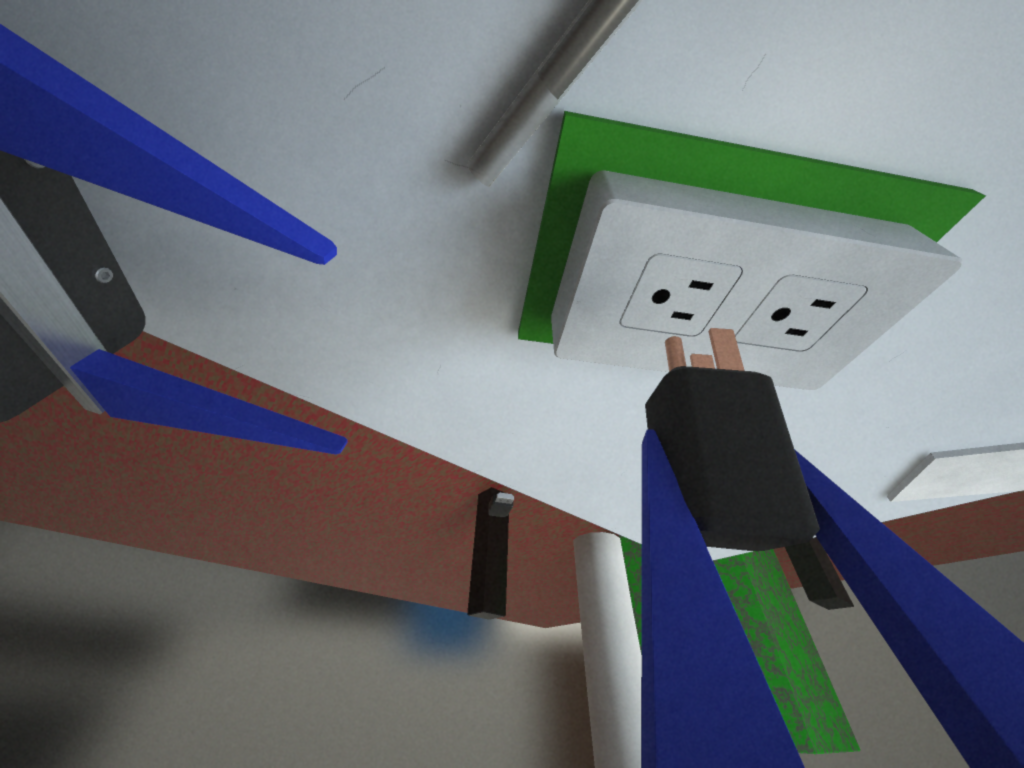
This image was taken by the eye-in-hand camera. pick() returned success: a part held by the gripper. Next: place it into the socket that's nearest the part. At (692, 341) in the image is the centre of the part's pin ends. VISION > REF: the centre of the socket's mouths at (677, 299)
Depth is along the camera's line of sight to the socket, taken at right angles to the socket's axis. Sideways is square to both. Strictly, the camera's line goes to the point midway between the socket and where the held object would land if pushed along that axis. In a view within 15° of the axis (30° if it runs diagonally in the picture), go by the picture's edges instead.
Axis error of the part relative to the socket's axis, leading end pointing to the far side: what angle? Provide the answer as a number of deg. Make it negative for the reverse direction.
-7
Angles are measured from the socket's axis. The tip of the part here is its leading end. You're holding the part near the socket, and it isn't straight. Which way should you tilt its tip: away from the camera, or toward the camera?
away
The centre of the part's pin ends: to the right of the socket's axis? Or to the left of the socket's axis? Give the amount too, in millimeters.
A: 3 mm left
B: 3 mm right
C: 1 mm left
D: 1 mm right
C
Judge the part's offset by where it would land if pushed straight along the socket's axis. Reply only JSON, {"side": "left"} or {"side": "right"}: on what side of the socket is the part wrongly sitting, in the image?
{"side": "left"}
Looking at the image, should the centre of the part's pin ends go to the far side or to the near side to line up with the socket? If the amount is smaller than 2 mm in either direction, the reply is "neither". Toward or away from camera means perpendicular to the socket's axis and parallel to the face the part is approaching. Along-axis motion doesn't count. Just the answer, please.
neither
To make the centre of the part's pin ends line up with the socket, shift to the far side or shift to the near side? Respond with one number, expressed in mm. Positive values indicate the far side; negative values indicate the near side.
1
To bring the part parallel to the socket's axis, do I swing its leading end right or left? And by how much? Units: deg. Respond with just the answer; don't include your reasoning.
left, 10°
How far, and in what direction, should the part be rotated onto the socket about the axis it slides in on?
8 degrees clockwise
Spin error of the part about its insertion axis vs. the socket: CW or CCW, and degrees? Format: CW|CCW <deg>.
CCW 8
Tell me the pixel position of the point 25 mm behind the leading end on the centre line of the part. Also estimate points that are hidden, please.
(707, 416)
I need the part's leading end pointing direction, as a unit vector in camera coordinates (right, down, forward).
[0.09, -0.86, 0.51]
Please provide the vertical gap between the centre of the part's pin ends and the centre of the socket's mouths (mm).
23 mm
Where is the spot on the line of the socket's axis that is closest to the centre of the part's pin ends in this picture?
(697, 342)
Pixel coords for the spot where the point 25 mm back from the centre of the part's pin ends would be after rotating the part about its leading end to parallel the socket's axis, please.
(722, 406)
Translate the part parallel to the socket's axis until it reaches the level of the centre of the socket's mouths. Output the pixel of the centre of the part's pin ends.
(672, 297)
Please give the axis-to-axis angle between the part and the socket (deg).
12°
